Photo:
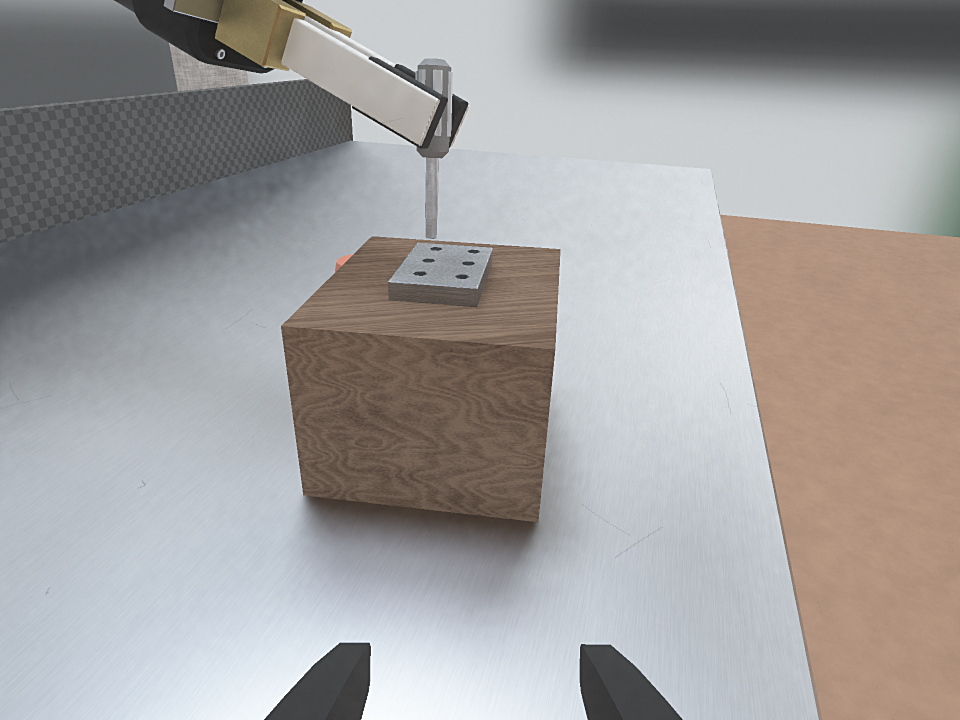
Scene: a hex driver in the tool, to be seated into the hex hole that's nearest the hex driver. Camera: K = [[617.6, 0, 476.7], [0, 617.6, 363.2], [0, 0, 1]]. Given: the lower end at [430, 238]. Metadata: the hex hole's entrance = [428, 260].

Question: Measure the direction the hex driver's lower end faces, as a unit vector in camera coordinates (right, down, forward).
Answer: [-0.04, 0.94, 0.33]

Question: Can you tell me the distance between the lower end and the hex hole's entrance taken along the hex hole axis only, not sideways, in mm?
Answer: 13.2

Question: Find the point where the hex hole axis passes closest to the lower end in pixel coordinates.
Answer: [428, 235]

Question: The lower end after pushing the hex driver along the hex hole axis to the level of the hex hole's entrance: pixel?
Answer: [431, 263]

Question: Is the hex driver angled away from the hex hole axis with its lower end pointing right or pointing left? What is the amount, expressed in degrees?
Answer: 2° left

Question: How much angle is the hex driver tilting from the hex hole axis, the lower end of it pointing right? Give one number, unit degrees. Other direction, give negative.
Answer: -2

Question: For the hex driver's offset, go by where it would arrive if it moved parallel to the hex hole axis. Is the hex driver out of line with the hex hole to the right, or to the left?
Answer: right

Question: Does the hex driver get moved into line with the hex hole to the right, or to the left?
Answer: left

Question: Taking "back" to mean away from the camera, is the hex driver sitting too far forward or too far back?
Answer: too far forward

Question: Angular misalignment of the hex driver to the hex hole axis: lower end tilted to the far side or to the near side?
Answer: Near side

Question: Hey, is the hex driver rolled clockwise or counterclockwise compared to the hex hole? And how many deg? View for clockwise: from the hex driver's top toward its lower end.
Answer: Can't tell exactly from this view: probably between 22° clockwise and 15° counterclockwise. I'd look again from closer, or from another side.
